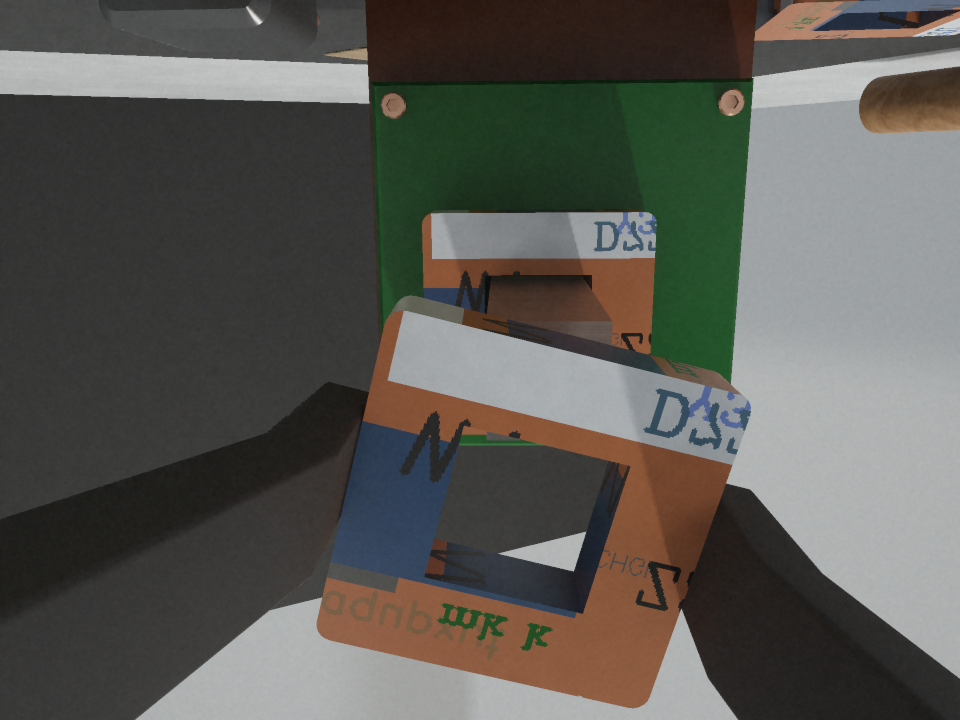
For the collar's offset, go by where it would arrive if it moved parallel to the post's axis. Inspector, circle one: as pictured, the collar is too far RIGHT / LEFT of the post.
Left
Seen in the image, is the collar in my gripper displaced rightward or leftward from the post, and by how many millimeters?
Leftward, 6.6 mm
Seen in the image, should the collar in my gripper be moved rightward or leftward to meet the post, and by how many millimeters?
Rightward, 6.6 mm
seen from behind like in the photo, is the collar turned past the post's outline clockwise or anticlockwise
clockwise
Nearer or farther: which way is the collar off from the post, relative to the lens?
Farther
